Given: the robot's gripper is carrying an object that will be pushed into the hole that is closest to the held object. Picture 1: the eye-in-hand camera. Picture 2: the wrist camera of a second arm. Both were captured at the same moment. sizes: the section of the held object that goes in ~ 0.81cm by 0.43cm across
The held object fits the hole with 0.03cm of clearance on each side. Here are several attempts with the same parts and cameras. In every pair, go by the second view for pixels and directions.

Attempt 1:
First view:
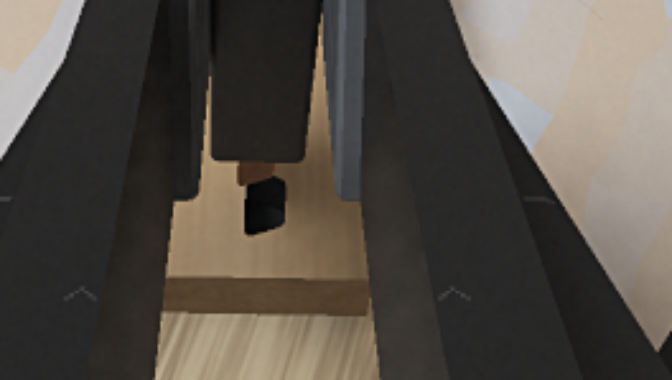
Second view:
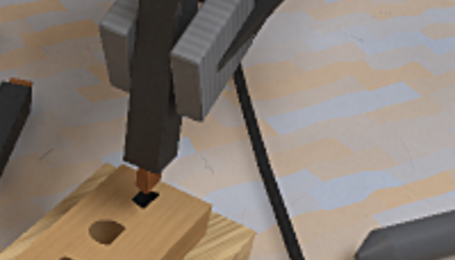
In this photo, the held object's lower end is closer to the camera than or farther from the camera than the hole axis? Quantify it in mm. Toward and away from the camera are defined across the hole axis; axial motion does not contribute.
closer, 2.7 mm

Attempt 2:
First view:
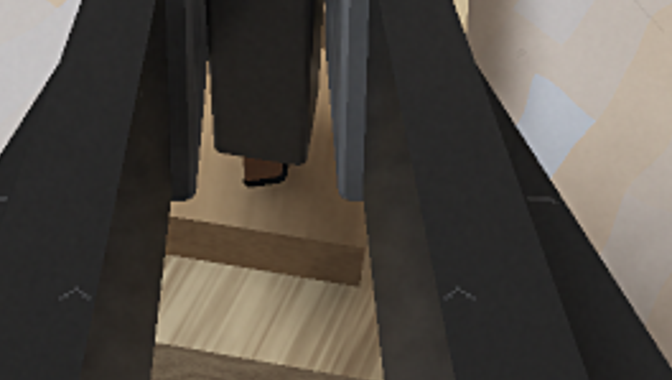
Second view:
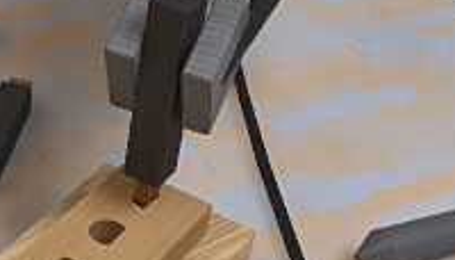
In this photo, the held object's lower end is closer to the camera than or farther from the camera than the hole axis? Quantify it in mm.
closer, 0.2 mm

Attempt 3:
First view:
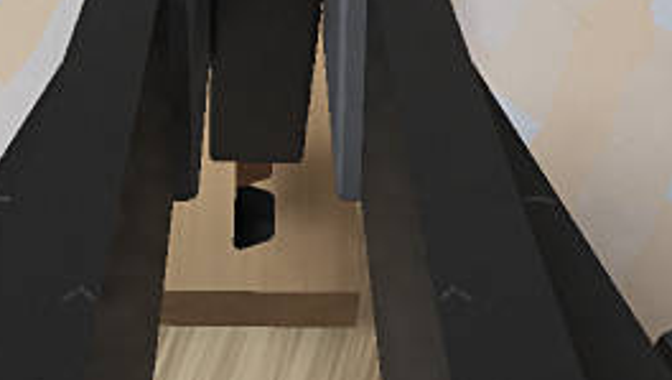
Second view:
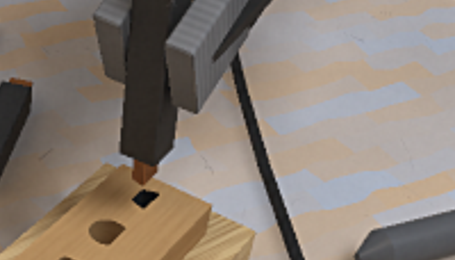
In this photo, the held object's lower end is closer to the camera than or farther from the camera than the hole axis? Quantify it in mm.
closer, 2.7 mm
